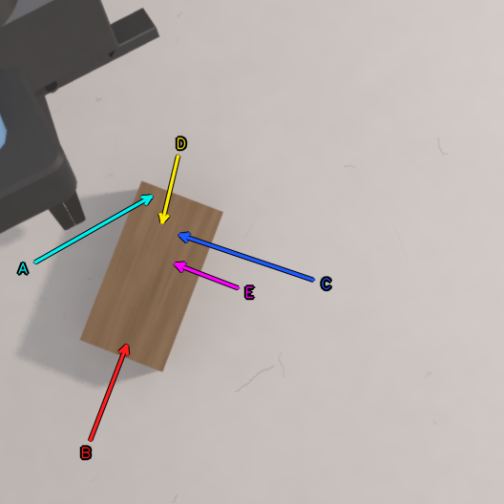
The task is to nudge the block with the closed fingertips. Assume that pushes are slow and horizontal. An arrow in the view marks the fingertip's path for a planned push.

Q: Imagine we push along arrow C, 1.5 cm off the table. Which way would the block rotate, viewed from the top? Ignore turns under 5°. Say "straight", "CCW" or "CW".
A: CCW
